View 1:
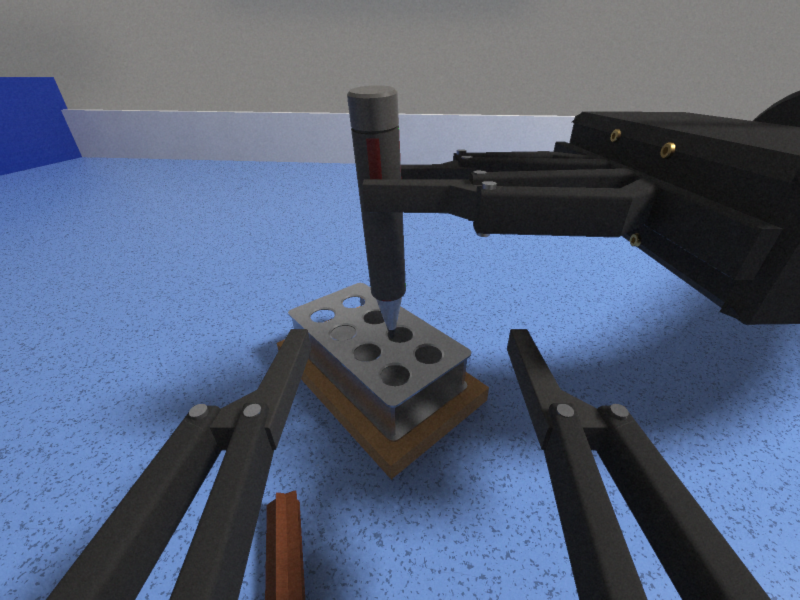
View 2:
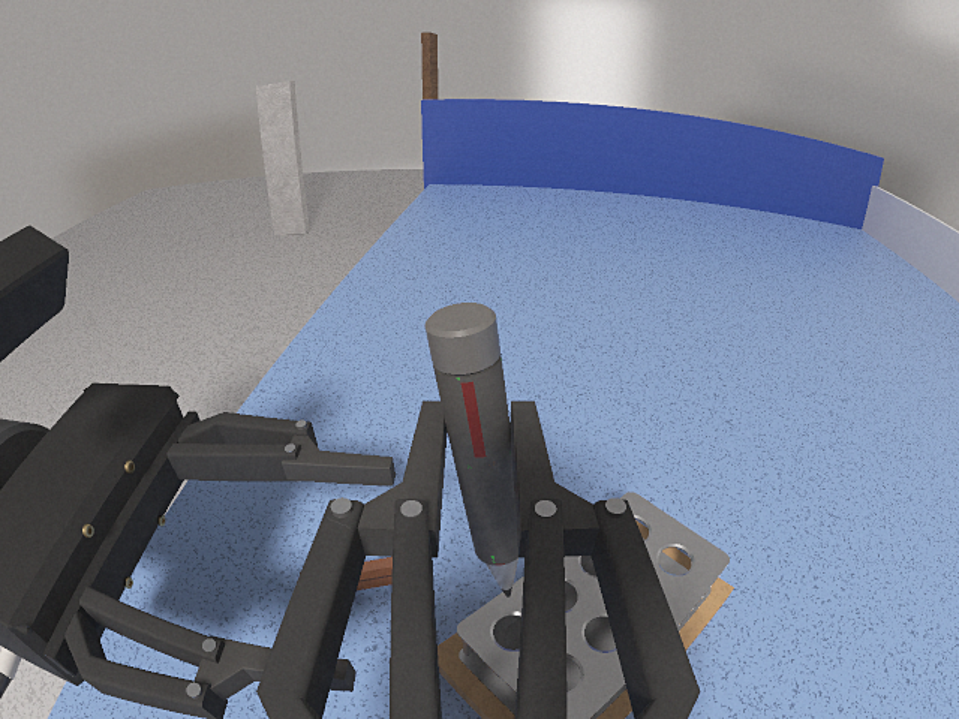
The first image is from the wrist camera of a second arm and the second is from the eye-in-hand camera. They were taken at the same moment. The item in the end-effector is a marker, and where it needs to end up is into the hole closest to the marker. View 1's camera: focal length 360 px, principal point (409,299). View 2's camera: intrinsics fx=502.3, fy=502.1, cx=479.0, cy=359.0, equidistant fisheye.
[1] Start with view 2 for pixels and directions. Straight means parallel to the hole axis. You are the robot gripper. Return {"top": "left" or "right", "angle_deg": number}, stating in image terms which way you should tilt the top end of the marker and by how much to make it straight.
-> {"top": "right", "angle_deg": 8}
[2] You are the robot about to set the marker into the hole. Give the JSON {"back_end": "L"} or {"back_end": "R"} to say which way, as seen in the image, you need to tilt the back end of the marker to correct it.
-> {"back_end": "R"}
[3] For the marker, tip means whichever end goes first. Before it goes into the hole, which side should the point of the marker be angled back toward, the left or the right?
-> It should be angled back toward the left.
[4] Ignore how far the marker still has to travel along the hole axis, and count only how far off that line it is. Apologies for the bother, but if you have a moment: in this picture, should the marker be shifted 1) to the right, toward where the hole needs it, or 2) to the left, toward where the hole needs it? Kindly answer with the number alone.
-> 1
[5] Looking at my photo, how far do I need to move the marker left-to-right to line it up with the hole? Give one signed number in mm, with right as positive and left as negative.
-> +3.7 mm
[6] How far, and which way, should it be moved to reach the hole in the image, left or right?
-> 3.7 mm right
